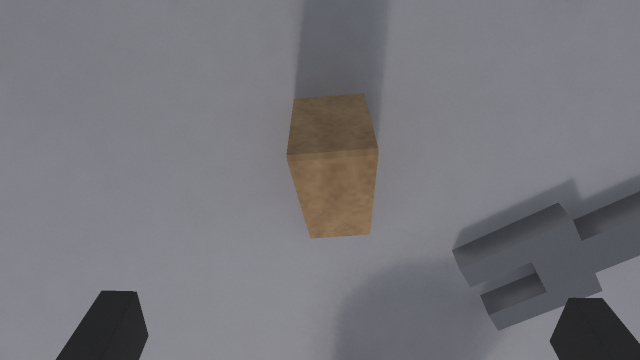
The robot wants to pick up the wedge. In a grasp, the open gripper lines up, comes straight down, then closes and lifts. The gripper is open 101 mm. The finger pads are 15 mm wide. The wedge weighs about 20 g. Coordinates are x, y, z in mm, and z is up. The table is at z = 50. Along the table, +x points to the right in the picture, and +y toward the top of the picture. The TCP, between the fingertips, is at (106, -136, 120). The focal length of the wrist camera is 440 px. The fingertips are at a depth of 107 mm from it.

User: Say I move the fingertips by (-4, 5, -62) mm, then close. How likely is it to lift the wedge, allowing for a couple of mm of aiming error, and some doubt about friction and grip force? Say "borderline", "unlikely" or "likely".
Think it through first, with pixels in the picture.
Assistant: Open fingertips: (188, 167) and (470, 172)
Their height above the table: 8 mm
Way in: clear.
The fingers overlap it by 24 mm from their tips.
Width at the pads: 25 mm
Once gripped, the pads press on it head-on.
Weight: about 20 g
Center of mass: (334, 169), 4 mm horizontally from the middle of where it's gripped
The pads can hold that.
Answer: likely
